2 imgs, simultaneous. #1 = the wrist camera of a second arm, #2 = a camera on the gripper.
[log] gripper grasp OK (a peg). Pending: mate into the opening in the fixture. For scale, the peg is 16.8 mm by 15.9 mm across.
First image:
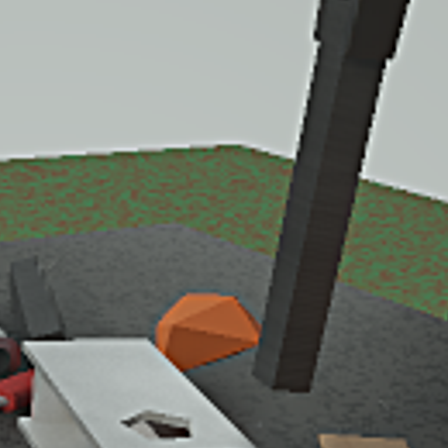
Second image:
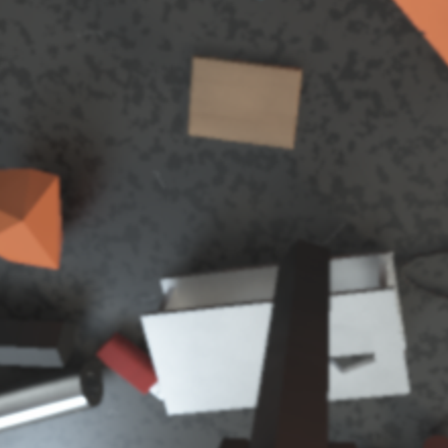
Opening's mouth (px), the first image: (160, 425)
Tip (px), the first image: (284, 381)
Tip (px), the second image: (307, 263)
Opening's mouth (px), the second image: (347, 348)
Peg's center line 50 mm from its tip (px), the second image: (299, 360)
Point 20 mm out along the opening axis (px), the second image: (346, 387)
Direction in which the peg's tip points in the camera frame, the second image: [0.05, -0.31, 0.95]
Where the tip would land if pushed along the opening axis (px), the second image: (309, 250)
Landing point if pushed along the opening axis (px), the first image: (278, 410)

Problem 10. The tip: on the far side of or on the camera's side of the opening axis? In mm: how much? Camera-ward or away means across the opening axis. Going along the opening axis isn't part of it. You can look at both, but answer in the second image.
Camera's side, 34 mm

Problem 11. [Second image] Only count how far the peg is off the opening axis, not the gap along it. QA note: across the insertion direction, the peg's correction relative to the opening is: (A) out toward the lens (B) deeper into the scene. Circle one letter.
B

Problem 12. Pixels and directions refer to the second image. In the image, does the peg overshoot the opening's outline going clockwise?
Yes.

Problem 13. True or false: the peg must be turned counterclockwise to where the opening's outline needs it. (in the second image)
True

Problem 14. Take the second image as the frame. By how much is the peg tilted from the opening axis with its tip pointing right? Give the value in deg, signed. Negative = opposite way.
-2

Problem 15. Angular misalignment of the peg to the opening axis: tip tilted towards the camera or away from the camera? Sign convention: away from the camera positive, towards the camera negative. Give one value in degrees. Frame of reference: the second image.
1
